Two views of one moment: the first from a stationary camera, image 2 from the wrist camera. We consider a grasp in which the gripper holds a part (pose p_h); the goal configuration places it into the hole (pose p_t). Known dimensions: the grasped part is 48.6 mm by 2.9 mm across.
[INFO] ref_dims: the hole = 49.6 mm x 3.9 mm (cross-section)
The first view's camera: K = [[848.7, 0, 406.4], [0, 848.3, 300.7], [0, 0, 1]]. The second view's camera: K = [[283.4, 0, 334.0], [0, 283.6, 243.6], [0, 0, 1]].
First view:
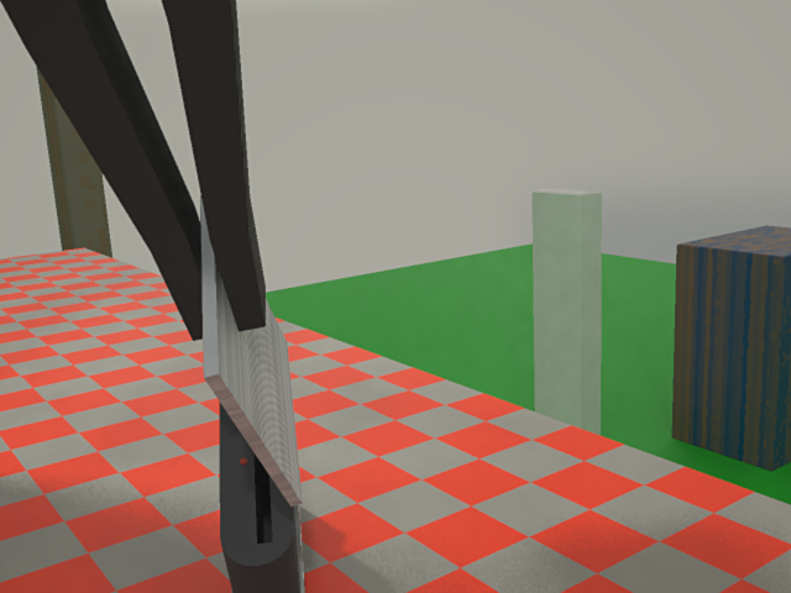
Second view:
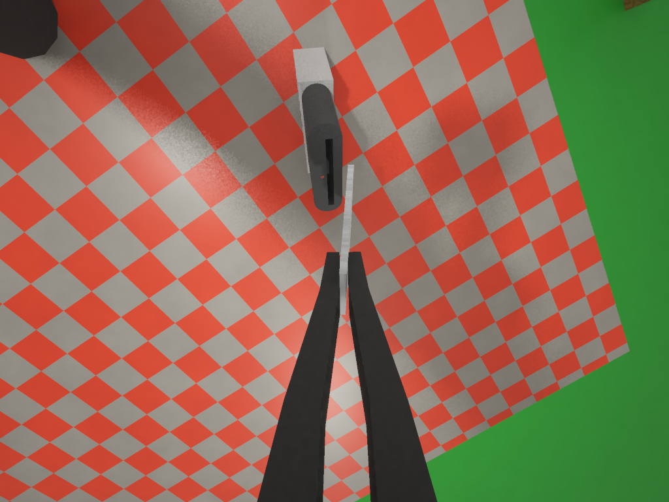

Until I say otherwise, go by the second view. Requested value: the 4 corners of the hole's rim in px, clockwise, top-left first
(325, 139), (332, 138), (334, 204), (328, 205)
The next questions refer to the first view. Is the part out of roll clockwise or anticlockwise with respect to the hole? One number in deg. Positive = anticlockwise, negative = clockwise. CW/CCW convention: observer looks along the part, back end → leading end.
0
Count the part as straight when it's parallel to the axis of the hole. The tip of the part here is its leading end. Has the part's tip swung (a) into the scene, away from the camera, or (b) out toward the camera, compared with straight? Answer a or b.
a
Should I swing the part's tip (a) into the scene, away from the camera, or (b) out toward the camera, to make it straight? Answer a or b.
b
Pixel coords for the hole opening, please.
(261, 460)
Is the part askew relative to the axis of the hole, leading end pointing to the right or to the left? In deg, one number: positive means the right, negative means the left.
13
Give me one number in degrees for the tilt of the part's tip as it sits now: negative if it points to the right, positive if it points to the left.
-13°
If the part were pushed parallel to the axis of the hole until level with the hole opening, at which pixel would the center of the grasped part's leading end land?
(292, 459)
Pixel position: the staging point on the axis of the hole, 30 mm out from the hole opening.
(251, 394)
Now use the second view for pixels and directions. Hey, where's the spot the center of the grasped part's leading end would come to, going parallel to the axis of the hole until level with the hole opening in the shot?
(344, 175)
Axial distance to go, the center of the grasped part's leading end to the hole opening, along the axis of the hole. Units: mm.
19.2 mm
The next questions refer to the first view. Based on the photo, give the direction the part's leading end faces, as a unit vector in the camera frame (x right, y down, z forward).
[0.16, 0.59, 0.79]
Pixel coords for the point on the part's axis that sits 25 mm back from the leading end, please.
(259, 367)
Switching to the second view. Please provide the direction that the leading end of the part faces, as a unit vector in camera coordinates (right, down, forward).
[0.08, -0.84, 0.53]
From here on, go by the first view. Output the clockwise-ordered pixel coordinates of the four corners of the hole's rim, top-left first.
(251, 388), (264, 387), (272, 542), (257, 544)
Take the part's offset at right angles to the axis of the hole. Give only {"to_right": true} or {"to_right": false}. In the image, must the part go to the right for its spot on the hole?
{"to_right": false}
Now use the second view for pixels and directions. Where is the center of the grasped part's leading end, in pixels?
(349, 197)
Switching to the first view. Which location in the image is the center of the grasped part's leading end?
(289, 418)
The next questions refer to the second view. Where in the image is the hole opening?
(330, 175)
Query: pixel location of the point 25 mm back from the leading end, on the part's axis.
(347, 234)
